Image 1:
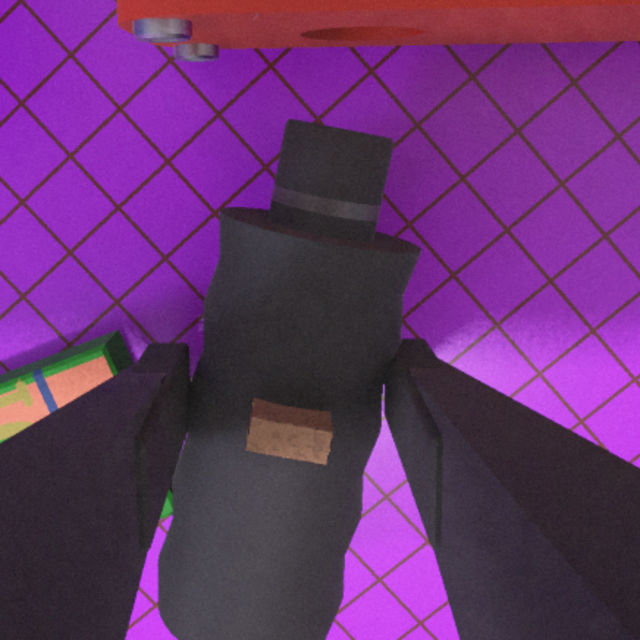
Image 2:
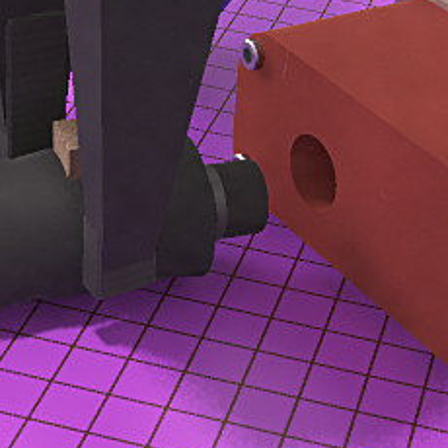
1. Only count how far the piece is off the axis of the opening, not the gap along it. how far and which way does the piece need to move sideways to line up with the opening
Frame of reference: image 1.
3 mm right
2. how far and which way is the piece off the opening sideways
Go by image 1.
3 mm left
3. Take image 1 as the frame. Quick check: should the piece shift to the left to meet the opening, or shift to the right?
It should shift to the right.
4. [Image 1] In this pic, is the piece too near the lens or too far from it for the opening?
Too far
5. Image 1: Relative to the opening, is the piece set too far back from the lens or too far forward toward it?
Too far back from the lens, 3 mm.
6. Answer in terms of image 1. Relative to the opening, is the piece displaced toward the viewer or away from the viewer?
Away from the viewer
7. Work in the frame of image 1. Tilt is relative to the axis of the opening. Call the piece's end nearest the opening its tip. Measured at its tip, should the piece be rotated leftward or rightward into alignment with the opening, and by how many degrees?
Leftward, 12°
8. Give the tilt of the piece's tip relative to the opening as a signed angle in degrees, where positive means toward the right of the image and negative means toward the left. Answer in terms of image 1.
+12°
